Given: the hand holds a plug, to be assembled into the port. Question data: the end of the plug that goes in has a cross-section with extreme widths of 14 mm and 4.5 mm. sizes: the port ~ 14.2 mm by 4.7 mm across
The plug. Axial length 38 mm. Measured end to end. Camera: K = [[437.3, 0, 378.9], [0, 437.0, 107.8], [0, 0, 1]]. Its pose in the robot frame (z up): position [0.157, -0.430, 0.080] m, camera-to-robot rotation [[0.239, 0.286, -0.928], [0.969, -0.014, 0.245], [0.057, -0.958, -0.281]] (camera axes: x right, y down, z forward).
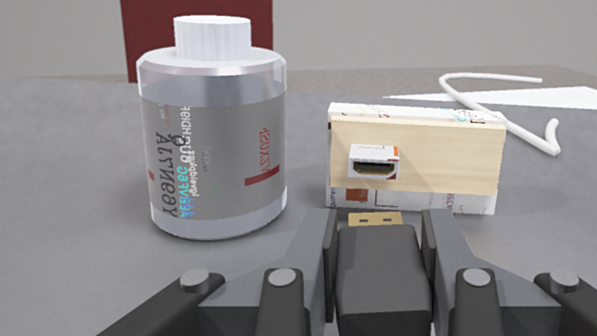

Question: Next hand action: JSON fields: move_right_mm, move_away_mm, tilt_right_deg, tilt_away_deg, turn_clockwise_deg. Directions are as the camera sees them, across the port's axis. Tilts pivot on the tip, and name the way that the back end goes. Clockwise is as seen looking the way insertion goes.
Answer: {"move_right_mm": -0.7, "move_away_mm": -0.3, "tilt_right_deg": -4, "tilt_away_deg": 0, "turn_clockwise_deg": 3}

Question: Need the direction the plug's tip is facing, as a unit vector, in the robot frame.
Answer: [-0.98, 0.18, 0.00]

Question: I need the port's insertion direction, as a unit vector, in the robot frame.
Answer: [-0.97, 0.24, 0.00]

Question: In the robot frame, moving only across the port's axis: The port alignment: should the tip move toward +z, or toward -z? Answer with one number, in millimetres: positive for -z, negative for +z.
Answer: -0.3

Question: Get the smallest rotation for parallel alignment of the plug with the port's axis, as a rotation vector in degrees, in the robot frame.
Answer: [0, 0, -4]
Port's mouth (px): (373, 168)
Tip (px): (374, 219)
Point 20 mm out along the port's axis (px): (372, 196)
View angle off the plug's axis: 31°
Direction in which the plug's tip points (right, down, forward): [-0.07, -0.29, 0.96]
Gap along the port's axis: 32.6 mm
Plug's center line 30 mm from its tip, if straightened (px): (373, 295)
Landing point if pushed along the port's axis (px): (375, 169)
